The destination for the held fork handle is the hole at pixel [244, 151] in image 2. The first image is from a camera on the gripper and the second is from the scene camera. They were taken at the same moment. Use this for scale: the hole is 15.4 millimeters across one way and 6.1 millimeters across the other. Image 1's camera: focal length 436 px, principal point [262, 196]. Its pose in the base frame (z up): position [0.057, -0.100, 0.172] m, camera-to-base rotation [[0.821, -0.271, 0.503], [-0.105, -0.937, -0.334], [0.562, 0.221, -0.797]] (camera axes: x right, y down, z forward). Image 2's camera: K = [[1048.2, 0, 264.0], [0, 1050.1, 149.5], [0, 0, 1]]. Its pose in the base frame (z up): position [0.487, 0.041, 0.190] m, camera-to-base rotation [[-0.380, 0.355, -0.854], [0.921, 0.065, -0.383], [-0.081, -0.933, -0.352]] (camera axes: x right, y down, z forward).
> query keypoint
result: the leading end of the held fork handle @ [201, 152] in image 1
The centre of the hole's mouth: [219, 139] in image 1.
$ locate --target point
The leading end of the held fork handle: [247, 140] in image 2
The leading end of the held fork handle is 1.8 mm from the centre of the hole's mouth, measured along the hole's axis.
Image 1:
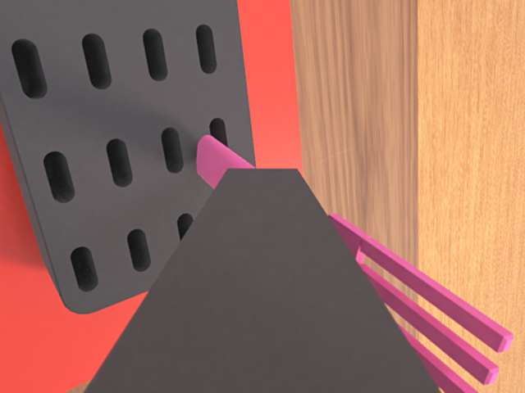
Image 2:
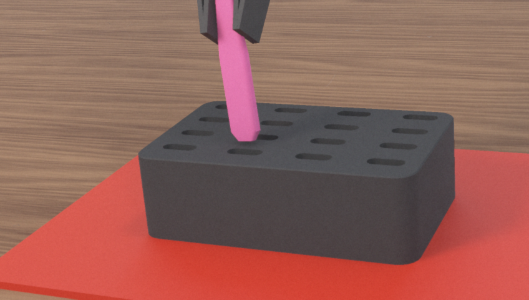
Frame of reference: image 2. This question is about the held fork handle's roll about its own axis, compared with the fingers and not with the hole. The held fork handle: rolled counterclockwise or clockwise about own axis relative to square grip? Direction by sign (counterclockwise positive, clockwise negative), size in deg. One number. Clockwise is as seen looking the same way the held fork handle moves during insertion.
-10

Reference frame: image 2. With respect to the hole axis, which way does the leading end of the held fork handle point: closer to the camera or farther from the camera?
closer

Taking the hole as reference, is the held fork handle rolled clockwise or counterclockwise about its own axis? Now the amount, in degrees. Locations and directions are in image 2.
12° clockwise

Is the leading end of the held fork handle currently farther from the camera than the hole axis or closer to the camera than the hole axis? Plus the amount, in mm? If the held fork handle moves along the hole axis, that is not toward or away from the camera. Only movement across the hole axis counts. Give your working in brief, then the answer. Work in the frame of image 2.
Image 2: leading end at [247, 140], hole at [244, 151]
Image 1: leading end at [201, 152], hole at [219, 139]
Let g be the gap along the axis, d the offset away from image 2's camera, and s the offset to the right in image 2
s ≈ 1.4 mm
In image 2 it looks 4.6 mm out along the axis: 0.94 g + 0.35 d = 4.6
In image 1 it looks -4.9 mm out along the axis: 0.49 g - 0.57 d - 0.66 s = -4.9
Solving: g = 1.7 mm, d = 8.5 mm
=> 8.5 mm farther

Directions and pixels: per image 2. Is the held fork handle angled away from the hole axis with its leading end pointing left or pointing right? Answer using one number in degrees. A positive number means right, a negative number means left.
4

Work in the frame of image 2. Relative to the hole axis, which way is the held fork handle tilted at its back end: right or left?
left

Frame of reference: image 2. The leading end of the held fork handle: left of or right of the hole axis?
right

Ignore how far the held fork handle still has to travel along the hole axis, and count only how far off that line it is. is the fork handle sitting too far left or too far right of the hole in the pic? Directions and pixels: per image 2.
too far right
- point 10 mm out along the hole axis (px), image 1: [233, 143]
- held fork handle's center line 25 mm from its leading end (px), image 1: [231, 177]
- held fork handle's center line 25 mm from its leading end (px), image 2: [237, 81]
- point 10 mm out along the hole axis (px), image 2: [242, 128]
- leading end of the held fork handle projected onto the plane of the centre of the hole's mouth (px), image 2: [247, 144]
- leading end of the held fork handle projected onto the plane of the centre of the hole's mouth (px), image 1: [198, 151]

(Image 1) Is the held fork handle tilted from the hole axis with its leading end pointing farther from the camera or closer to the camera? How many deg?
3° farther
